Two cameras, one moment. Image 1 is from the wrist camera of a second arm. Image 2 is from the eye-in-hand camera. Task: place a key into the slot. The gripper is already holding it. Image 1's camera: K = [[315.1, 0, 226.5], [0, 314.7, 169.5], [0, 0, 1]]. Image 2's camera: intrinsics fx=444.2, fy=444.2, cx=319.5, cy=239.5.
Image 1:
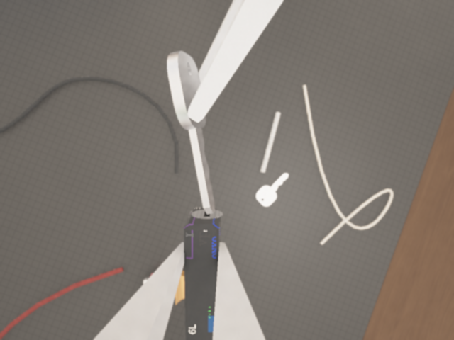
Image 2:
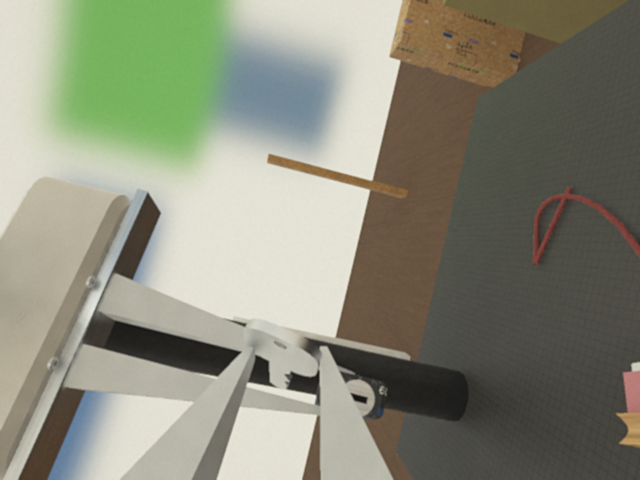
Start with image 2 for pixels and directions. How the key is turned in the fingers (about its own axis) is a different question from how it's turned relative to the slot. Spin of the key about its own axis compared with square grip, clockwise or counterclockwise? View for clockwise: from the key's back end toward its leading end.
clockwise

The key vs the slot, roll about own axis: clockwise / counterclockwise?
clockwise

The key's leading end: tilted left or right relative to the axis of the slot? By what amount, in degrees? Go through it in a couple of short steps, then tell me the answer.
Leading end at [280, 385]
50 mm back along its center line: [283, 337]
If it were straight, that would be at [271, 368]
The difference has a component of 10.6 px right
At about 3.69 px/mm, that's 10.6 / 3.69 = 2.9 mm
Its back end leans asin(2.9 / 50) = 3° that way, so its leading end points left
So: 3 degrees left

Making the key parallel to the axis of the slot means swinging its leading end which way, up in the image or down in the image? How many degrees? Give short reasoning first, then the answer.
Leading end at [280, 385]
50 mm back along its center line: [283, 337]
If it were straight, that would be at [271, 368]
The difference has a component of 32.1 px up in the image
At about 3.75 px/mm, that's 32.1 / 3.75 = 8.6 mm
Its back end leans asin(8.6 / 50) = 10° that way, so its leading end points down in the image
So: 10 degrees up

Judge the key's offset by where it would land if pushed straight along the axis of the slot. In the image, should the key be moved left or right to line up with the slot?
Right

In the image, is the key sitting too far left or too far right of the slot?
Left

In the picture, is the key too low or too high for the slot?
It's too high in the picture.

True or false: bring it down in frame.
True

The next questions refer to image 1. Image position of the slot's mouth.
[207, 214]

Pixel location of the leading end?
[211, 212]

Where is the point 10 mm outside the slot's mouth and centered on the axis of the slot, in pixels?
[207, 191]

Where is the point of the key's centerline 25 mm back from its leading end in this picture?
[197, 140]

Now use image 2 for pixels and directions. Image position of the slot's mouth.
[356, 398]

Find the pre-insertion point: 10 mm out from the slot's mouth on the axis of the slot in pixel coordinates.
[359, 396]

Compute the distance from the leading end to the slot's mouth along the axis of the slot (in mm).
9.4

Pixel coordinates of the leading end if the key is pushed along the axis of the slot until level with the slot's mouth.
[281, 387]

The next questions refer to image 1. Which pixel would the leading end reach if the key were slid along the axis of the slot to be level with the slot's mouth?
[210, 239]
